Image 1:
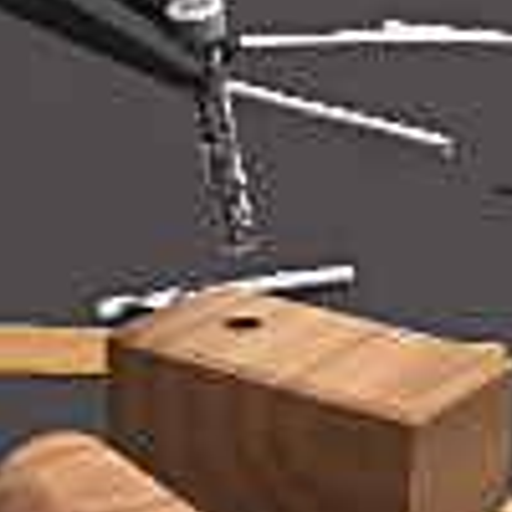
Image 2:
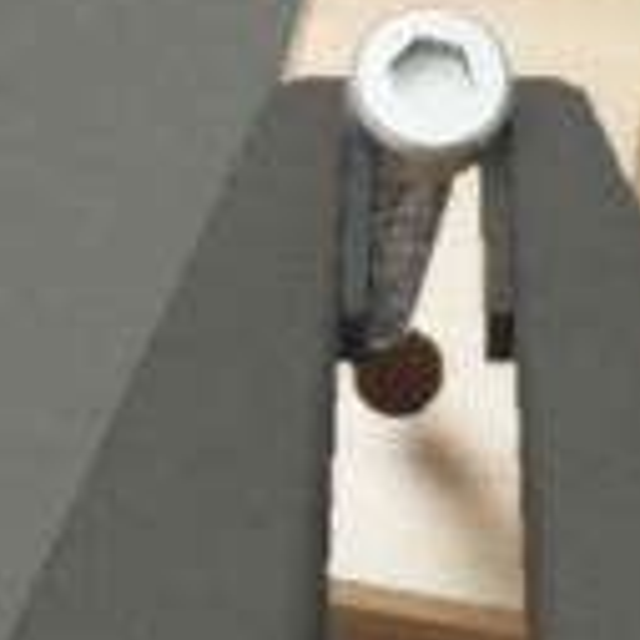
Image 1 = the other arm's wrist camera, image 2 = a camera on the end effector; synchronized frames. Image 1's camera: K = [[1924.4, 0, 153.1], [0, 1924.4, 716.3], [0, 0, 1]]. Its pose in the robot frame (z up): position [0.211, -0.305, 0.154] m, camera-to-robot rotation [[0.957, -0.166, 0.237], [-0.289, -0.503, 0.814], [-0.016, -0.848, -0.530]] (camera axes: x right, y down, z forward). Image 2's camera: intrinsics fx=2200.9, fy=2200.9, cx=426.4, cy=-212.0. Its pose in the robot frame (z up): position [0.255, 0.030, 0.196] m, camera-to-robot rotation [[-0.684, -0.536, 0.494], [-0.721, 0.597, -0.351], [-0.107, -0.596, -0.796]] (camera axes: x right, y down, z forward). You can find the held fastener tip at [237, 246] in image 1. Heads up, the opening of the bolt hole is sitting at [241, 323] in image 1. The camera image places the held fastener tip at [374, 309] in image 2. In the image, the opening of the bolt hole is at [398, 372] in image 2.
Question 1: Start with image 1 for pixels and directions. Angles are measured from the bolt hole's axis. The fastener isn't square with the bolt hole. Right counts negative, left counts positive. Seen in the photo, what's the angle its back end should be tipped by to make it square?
-10°

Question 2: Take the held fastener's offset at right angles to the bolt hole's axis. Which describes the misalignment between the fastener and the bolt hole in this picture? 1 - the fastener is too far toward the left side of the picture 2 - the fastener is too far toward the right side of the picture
1

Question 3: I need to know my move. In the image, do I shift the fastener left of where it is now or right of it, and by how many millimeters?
Right of it, 1 mm

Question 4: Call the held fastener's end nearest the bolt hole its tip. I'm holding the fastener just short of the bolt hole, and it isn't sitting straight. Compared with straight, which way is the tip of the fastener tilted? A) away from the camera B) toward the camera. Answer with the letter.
A

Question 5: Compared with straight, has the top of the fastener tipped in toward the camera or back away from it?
It has tipped 8 degrees in toward the camera.
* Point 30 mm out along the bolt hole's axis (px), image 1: [242, 151]
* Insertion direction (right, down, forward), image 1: [0.02, 0.85, 0.53]
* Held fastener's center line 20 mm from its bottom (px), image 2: [398, 212]
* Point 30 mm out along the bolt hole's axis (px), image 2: [345, 198]
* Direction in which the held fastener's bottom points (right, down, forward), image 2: [-0.10, 0.51, 0.85]
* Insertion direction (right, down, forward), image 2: [0.11, 0.60, 0.80]
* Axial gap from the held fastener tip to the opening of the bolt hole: 14 mm
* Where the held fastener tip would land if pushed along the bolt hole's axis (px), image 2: [397, 381]
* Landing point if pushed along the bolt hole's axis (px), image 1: [237, 323]

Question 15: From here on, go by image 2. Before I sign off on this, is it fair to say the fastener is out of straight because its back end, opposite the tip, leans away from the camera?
No
